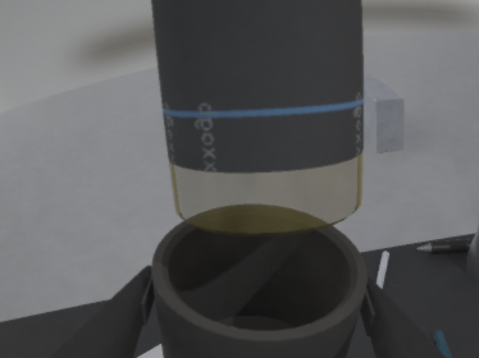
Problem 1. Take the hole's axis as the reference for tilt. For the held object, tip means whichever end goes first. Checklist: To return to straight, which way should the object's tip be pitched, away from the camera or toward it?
The tip should be pitched 11.6° away from the camera.
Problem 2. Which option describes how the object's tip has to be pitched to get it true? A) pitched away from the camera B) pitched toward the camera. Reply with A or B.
A
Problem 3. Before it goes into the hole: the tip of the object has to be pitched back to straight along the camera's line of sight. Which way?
Away from the lens
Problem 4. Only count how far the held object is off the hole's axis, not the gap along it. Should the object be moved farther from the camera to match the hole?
No
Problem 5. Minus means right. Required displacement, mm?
1 mm
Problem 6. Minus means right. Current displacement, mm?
-1 mm
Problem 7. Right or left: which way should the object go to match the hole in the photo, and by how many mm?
Left, 1 mm
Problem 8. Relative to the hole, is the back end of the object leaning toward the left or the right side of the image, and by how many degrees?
Toward the left side, 6.7 degrees
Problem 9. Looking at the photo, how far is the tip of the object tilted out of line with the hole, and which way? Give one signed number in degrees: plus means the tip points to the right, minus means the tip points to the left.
6.7°
